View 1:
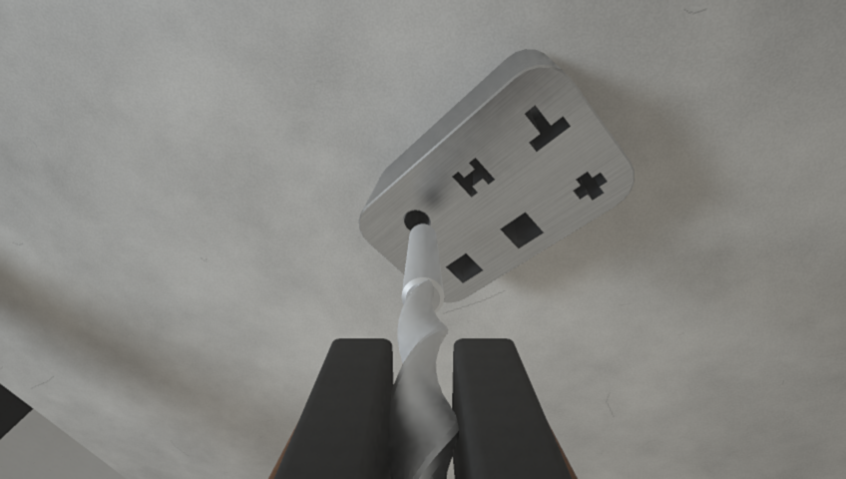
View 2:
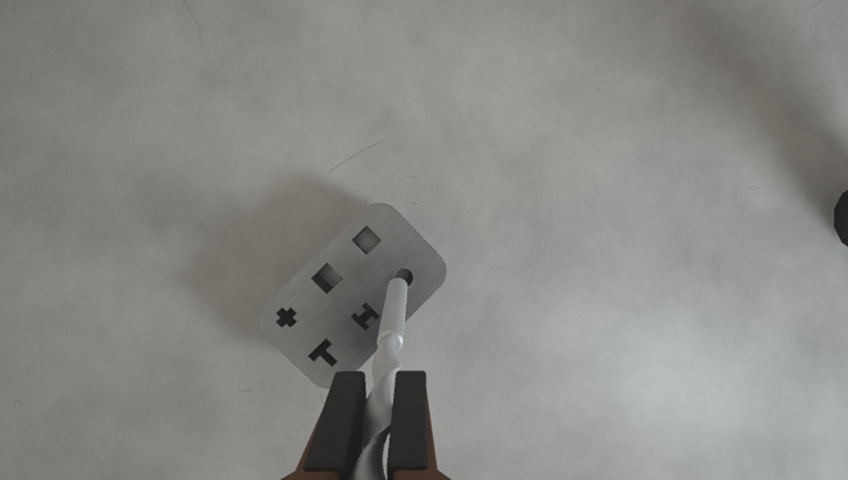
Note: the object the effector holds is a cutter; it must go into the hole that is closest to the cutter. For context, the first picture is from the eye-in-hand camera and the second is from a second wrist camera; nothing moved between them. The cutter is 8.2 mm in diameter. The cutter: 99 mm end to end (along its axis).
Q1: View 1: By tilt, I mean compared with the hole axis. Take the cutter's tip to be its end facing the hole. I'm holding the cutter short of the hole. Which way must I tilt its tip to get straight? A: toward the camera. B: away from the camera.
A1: A
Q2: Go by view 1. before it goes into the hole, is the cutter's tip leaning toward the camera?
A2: no
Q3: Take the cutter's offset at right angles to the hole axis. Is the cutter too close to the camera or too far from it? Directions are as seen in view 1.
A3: Too close
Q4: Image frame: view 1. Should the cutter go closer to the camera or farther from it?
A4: Farther
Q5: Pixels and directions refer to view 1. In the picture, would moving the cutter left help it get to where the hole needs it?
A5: Yes
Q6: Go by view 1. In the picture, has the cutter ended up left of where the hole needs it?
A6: No
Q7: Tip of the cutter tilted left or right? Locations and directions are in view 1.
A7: Left
